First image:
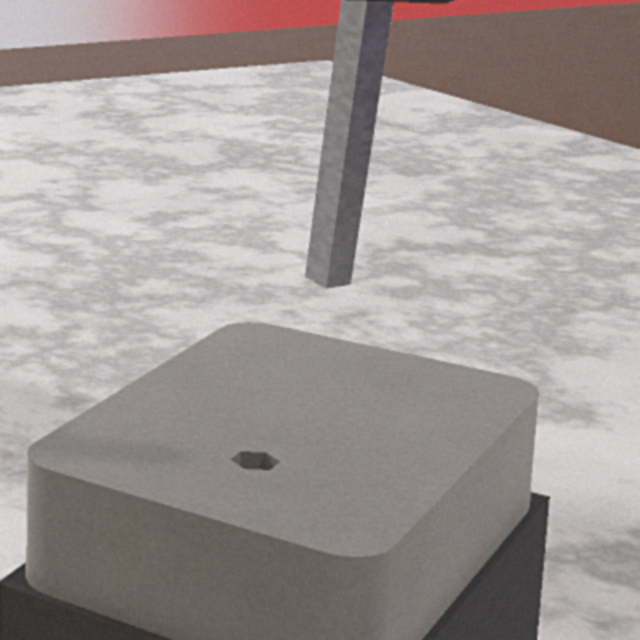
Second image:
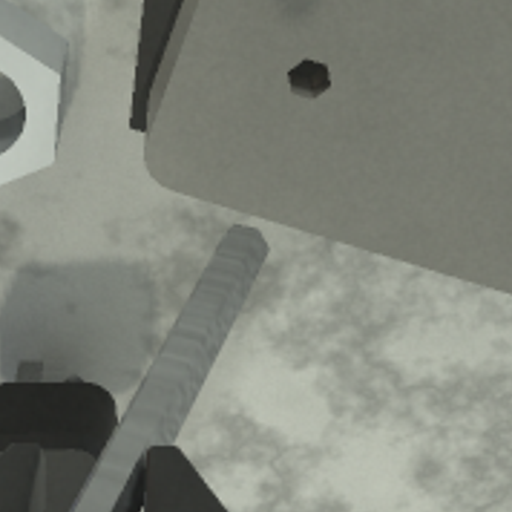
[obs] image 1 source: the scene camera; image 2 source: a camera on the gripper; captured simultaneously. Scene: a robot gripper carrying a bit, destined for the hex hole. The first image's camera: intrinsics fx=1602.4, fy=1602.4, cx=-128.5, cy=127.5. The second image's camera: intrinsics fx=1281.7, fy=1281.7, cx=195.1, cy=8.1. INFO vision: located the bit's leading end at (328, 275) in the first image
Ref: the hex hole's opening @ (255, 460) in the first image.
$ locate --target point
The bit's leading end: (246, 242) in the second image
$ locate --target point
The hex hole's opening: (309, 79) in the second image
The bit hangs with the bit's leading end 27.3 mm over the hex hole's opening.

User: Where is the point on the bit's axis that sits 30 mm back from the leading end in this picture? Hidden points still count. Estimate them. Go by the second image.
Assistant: (149, 426)
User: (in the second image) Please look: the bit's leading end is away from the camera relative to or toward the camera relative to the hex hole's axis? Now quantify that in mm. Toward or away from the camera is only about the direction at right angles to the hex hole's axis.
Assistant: Away, 6.6 mm
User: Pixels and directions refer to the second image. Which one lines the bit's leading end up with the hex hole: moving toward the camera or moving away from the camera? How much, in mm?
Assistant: Toward, 6.6 mm
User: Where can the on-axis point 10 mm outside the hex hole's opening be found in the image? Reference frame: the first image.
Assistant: (258, 383)
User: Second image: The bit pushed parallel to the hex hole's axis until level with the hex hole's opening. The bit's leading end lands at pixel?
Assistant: (239, 133)
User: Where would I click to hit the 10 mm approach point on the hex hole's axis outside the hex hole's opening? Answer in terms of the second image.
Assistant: (316, 112)
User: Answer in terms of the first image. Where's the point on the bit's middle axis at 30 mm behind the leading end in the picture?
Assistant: (361, 42)
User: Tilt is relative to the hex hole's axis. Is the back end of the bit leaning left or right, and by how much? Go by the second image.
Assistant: Left, 20°
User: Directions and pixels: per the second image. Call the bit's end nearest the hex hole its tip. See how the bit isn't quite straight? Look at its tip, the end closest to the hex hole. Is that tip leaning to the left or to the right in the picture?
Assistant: Right
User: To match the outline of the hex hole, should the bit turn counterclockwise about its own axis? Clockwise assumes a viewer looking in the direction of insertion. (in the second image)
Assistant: No
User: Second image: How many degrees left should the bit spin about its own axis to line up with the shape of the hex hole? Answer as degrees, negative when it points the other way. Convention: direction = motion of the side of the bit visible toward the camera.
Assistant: -18
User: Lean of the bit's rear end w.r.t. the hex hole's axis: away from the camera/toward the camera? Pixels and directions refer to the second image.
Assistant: Away
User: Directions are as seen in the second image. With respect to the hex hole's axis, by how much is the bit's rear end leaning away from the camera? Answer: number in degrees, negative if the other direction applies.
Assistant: 2
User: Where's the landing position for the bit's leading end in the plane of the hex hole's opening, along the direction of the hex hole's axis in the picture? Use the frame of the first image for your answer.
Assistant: (316, 501)
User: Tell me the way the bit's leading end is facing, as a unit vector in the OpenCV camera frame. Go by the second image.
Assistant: [0.33, -0.41, 0.85]
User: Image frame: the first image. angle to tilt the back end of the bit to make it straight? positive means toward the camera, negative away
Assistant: -20°
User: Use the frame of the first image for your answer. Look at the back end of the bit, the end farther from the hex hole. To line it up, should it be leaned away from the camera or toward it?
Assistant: Away
